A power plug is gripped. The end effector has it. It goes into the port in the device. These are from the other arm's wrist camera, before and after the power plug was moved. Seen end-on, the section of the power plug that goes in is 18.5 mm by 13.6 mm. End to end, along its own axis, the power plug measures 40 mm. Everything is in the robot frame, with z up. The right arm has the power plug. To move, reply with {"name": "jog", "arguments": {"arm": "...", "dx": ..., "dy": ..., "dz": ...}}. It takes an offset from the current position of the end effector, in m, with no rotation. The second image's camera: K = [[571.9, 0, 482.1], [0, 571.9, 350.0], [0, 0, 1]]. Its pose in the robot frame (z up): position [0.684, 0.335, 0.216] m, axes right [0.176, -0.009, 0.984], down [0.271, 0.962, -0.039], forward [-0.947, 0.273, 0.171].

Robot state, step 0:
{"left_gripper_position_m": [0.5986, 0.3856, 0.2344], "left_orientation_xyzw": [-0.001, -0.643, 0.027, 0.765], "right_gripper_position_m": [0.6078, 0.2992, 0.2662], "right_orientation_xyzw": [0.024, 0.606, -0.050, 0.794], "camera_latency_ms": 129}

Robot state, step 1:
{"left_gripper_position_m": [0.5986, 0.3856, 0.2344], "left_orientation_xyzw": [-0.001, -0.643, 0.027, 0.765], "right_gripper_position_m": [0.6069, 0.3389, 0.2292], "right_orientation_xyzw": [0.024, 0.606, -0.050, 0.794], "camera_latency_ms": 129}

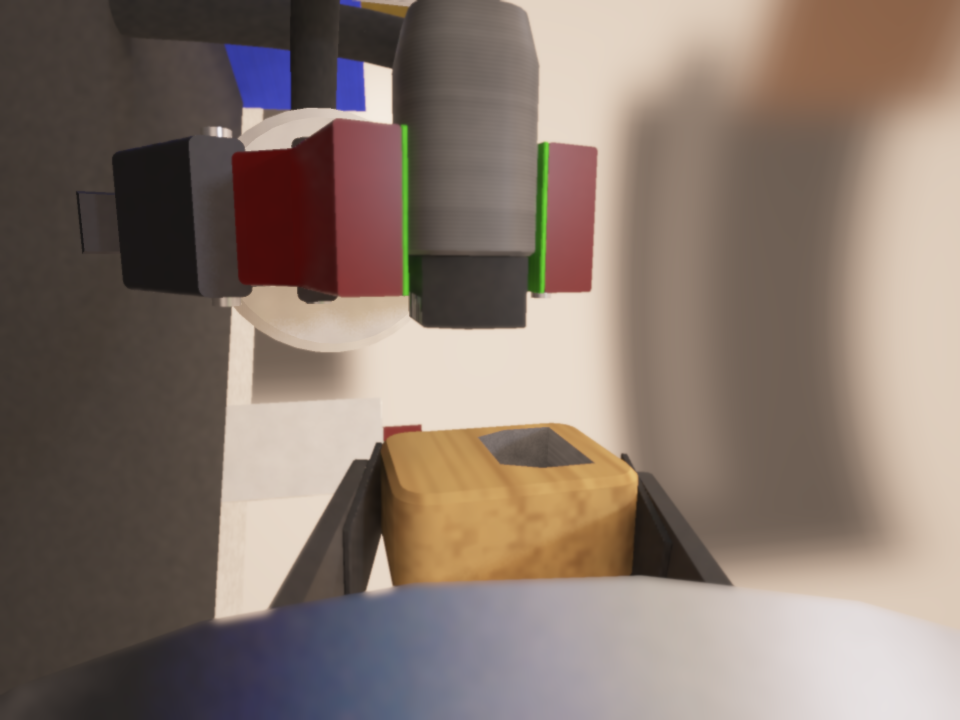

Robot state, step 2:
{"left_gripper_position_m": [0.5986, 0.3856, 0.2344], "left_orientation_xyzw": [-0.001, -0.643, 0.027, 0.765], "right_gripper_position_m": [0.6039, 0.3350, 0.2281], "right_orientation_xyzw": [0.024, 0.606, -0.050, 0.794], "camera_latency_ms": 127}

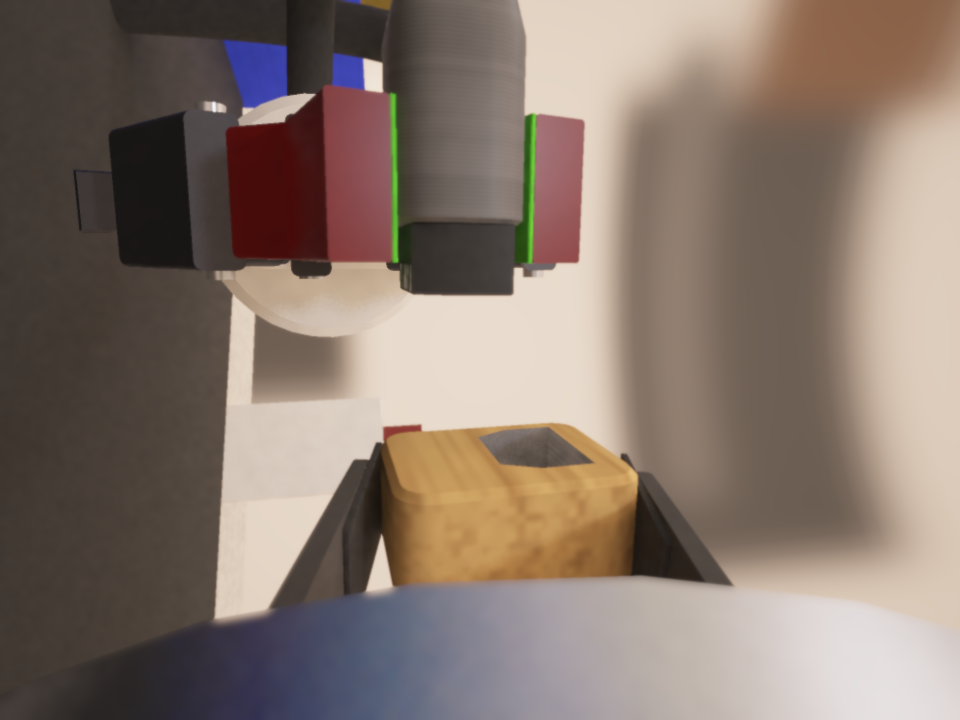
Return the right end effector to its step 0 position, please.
{"name": "jog", "arguments": {"arm": "right", "dx": 0.0039, "dy": -0.0358, "dz": 0.0381}}
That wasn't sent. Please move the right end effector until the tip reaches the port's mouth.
{"name": "jog", "arguments": {"arm": "right", "dx": 0.0012, "dy": 0.0256, "dz": 0.0127}}
